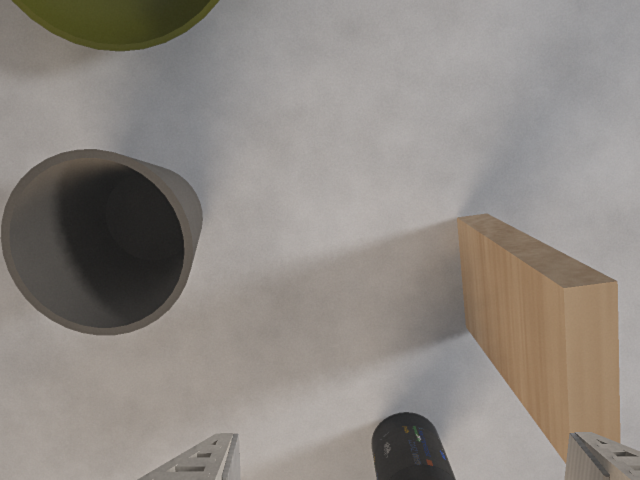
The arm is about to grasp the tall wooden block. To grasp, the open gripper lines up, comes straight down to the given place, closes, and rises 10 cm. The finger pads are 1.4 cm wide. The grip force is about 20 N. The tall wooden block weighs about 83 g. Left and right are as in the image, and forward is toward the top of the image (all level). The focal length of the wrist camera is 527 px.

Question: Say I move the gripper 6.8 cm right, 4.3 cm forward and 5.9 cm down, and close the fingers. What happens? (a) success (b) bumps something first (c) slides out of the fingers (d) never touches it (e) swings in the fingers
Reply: a

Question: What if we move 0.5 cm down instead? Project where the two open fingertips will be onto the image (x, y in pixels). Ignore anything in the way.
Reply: (242, 446) and (557, 445)

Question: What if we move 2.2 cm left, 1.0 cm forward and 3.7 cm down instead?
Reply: (189, 361) and (452, 360)

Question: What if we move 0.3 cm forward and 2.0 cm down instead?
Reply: (249, 406) and (536, 405)

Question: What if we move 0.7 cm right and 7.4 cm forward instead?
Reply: (260, 181) and (627, 180)
